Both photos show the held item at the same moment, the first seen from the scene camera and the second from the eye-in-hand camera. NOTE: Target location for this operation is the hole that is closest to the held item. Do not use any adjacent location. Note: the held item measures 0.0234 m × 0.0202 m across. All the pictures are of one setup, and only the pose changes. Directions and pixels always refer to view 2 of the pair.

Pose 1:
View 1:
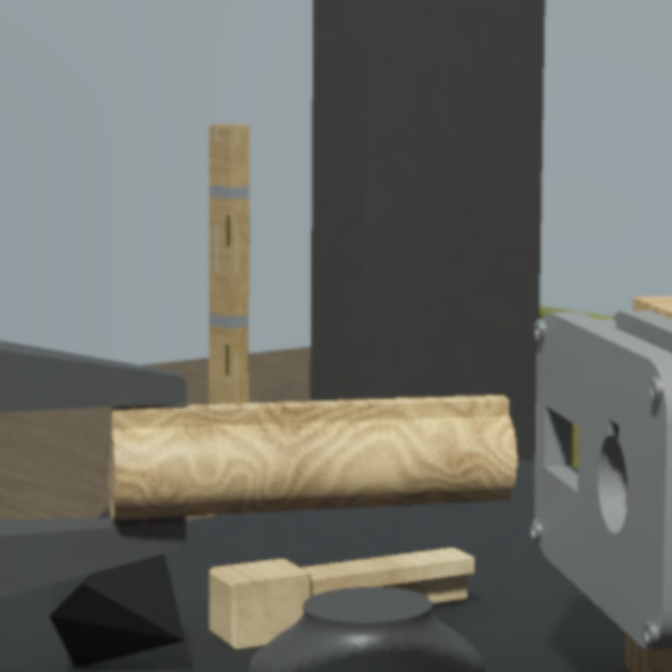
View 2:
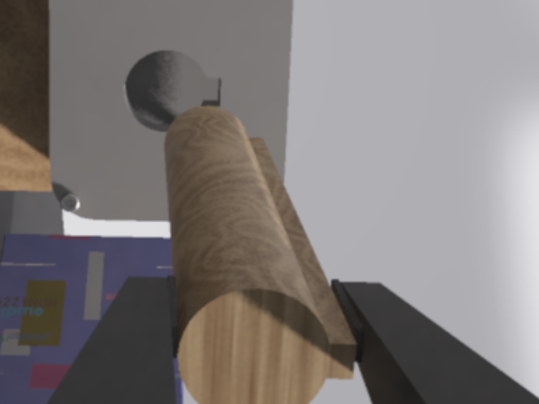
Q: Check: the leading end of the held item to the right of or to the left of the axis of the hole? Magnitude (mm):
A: right, 9 mm
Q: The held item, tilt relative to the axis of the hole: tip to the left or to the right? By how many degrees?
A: 0°
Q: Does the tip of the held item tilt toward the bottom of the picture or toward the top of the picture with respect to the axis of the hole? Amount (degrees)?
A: up, 2°
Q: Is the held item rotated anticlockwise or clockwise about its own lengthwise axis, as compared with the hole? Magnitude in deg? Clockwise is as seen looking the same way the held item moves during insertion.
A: clockwise, 1°
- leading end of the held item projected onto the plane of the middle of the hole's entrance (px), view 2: (199, 115)
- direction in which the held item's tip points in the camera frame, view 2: [0.02, -0.20, 0.98]
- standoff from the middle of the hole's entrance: 28 mm

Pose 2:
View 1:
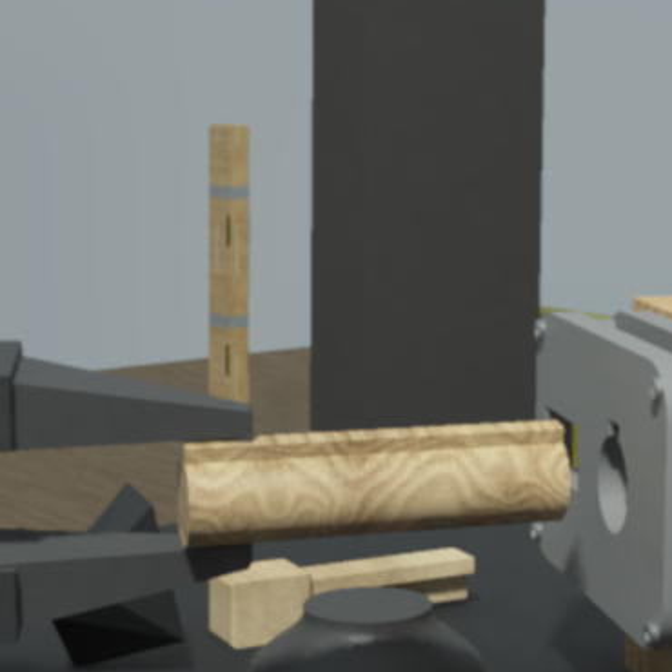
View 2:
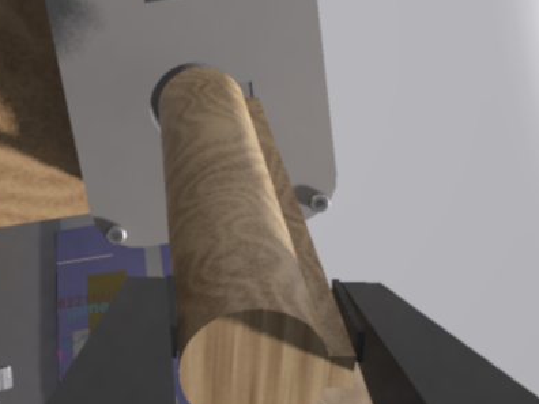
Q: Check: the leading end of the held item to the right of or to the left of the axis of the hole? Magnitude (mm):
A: right, 1 mm
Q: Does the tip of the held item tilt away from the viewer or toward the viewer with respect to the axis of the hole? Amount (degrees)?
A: toward, 3°
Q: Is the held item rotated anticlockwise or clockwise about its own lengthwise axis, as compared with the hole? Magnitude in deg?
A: clockwise, 11°
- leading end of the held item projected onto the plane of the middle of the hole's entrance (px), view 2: (197, 88)
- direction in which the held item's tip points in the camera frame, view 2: [0.00, -0.34, 0.94]
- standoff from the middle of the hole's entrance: 13 mm

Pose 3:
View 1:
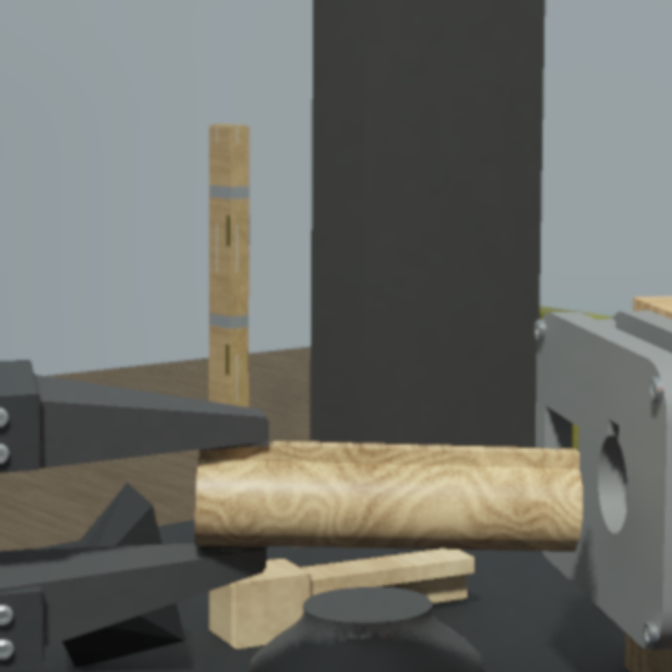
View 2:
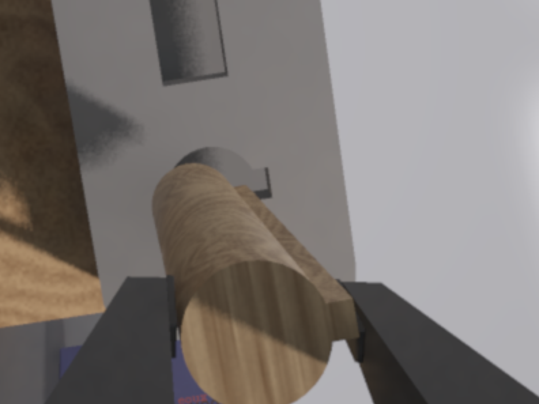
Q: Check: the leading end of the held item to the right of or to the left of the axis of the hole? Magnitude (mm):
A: left, 5 mm
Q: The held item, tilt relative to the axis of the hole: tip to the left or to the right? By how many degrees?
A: left, 3°
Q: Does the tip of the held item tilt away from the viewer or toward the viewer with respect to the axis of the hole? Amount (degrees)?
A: away, 6°
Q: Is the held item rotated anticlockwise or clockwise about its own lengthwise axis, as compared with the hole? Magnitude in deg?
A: anticlockwise, 1°
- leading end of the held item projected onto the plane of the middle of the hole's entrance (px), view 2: (190, 193)
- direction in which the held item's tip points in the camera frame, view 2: [-0.02, 0.00, 1.00]
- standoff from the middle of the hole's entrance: 9 mm
